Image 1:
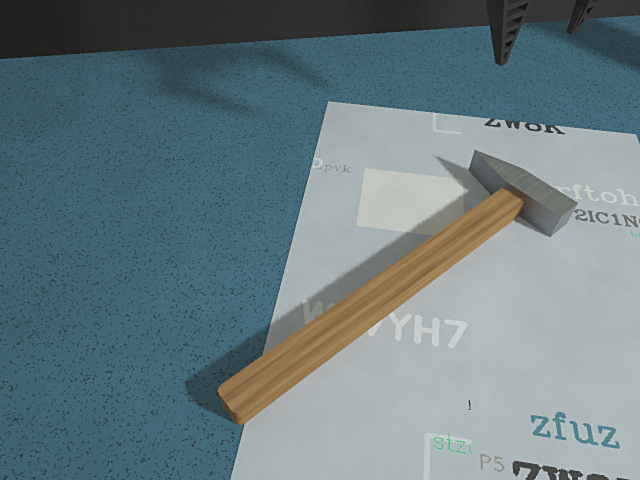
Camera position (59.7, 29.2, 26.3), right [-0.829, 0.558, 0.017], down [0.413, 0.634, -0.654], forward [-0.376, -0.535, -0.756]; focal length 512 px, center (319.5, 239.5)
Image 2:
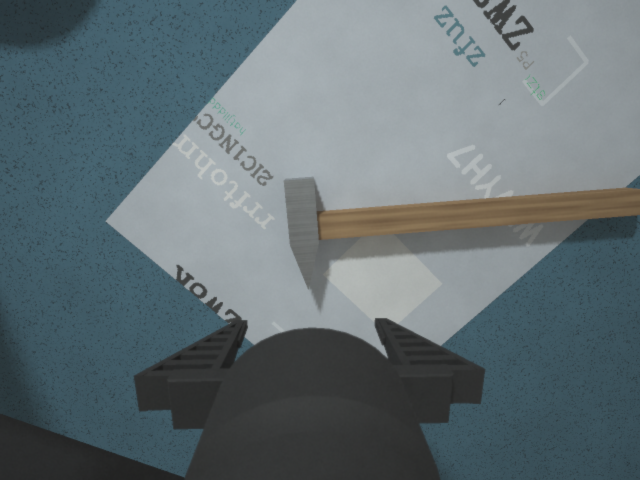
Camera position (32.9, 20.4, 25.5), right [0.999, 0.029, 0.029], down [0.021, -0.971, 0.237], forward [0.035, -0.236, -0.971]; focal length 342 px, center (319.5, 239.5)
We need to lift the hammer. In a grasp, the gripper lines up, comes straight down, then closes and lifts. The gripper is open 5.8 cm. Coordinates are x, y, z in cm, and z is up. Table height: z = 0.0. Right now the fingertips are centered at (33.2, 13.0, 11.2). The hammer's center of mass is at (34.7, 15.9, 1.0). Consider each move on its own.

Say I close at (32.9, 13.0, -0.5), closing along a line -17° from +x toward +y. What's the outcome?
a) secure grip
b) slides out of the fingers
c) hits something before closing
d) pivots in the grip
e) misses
c

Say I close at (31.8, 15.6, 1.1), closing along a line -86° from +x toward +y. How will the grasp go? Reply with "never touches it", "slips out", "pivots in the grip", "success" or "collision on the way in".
collision on the way in

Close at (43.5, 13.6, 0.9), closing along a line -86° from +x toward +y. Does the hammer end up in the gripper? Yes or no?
No

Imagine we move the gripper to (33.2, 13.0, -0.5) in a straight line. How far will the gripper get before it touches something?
About 11.3 cm

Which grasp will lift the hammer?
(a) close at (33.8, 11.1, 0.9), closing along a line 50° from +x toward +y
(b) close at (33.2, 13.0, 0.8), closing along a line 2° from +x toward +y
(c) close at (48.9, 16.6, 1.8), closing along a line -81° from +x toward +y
(b)

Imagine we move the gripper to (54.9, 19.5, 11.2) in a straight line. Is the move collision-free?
Yes

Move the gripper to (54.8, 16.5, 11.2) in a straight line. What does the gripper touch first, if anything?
Nothing
